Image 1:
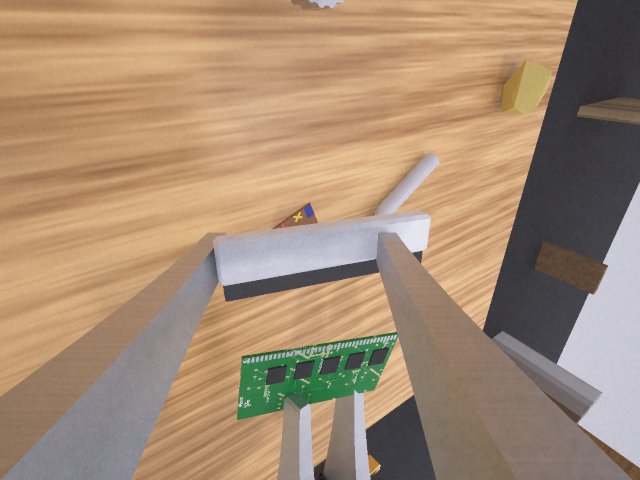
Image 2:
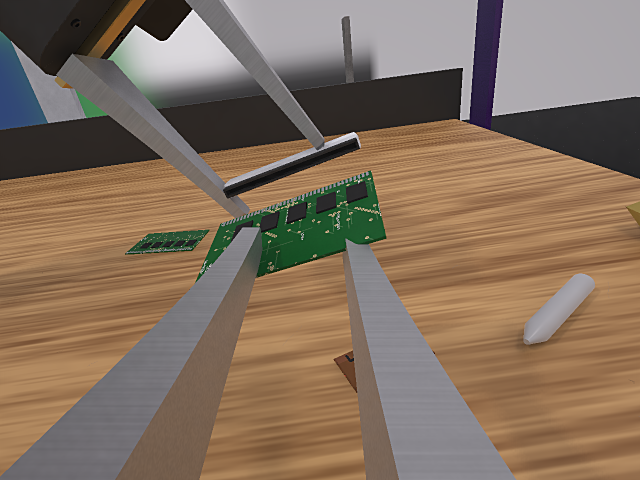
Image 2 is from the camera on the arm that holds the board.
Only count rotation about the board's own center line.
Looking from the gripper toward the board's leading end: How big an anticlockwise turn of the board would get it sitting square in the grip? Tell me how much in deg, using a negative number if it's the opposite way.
-22

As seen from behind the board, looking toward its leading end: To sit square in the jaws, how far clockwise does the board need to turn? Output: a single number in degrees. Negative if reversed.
22

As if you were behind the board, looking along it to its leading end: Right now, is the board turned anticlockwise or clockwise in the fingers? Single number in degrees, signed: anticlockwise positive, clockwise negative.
22

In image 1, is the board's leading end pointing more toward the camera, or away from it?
Toward
